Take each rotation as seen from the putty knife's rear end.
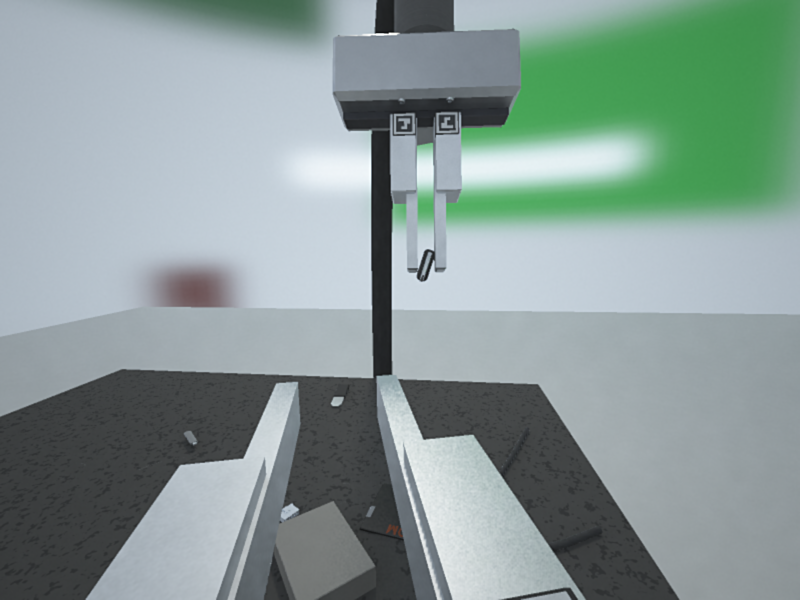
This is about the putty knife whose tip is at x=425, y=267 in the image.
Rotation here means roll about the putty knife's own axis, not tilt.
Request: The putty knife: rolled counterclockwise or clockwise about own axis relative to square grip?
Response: Counterclockwise

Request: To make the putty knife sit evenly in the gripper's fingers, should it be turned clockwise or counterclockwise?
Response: Clockwise
